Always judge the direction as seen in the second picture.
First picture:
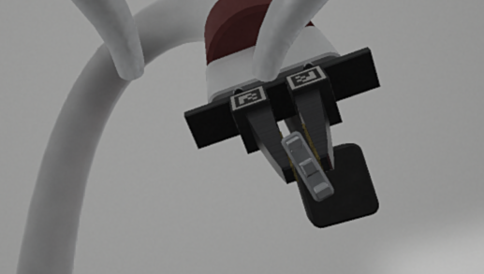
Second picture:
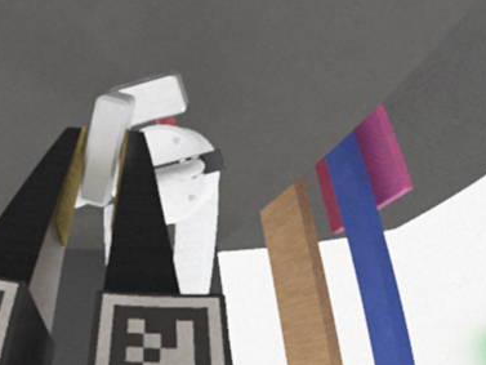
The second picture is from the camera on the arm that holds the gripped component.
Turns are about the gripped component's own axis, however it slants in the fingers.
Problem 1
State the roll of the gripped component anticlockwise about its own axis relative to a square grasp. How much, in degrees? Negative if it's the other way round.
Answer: -11
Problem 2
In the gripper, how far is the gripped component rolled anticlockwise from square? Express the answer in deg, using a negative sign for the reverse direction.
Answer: -11
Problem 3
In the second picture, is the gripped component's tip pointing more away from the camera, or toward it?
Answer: Away
